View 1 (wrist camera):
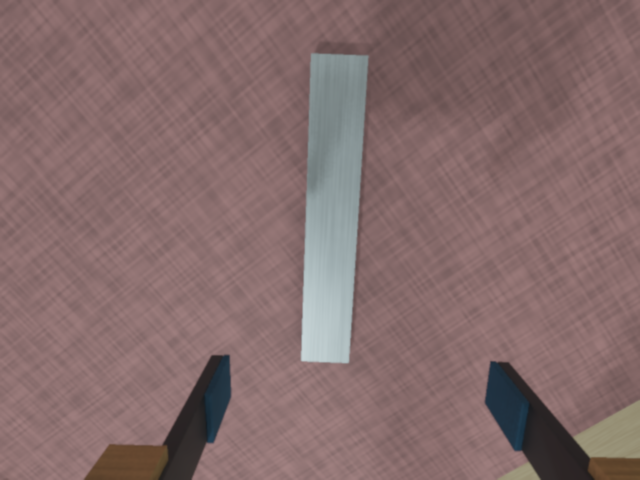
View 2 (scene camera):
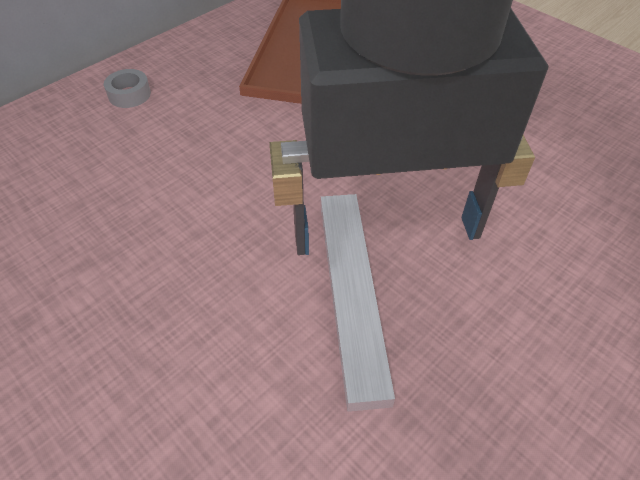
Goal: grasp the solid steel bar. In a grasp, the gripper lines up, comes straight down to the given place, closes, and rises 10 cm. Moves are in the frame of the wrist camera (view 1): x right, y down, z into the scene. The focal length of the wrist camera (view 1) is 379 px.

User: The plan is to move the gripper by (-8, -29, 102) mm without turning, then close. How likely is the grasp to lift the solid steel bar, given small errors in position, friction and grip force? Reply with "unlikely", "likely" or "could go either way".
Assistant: unlikely
